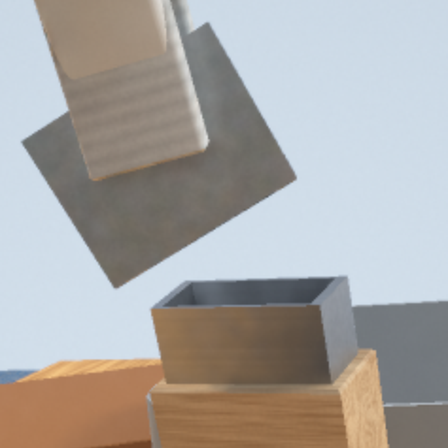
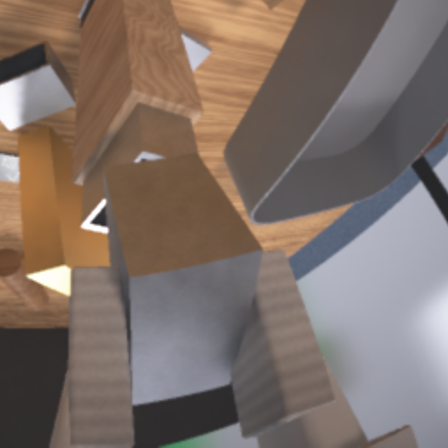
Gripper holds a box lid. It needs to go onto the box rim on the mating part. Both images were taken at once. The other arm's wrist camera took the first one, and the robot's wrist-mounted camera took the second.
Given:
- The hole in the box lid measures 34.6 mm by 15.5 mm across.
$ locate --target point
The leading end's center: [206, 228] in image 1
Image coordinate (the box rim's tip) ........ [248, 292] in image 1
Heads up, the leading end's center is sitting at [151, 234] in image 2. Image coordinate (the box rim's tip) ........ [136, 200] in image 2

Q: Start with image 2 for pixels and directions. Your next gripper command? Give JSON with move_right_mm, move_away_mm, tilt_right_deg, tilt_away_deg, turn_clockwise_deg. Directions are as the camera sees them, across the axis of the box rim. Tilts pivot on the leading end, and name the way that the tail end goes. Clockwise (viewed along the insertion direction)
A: {"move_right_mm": -2.7, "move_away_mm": 5.3, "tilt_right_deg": -9, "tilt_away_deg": 20, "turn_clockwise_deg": 27}

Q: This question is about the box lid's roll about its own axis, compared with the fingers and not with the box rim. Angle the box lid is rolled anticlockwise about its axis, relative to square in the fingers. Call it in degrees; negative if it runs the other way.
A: 5
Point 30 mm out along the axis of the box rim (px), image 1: [219, 129]
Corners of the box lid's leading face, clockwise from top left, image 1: [123, 272], [293, 168], [298, 179], [115, 290]
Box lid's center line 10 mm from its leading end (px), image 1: [177, 180]
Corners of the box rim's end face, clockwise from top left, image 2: [142, 151], [201, 166], [131, 237], [81, 226]
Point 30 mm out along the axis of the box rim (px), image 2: [143, 318]
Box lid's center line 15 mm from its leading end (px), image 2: [168, 282]
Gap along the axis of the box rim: 12.6 mm
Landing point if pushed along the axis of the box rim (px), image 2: [147, 187]
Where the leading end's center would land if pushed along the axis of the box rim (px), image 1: [218, 293]
